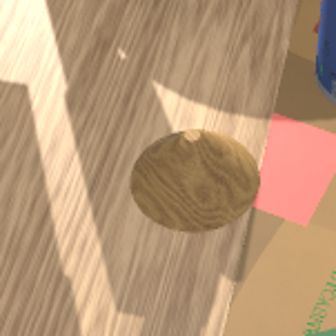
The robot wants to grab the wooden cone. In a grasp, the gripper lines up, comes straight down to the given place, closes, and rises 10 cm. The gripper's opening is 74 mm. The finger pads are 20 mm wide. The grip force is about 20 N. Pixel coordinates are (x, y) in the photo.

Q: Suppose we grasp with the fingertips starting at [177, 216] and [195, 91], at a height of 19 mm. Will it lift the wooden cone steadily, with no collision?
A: No
